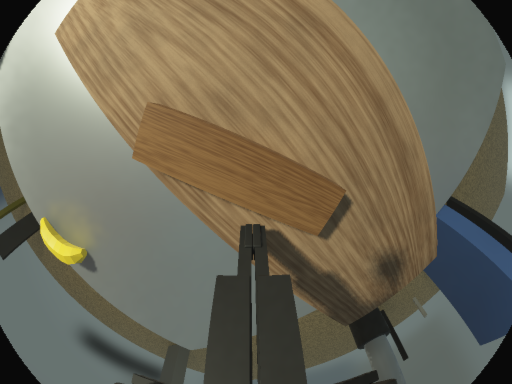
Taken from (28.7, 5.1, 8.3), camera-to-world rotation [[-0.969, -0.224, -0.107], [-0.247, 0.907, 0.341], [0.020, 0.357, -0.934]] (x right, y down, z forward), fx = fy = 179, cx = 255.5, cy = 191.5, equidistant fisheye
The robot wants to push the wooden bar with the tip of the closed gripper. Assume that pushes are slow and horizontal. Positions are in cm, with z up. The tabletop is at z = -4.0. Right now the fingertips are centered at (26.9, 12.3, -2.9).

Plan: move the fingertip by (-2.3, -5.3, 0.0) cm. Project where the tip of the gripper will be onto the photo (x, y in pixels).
(305, 170)

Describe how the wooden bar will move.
It slides, and turns counterclockwise by about 30° (seen from above).
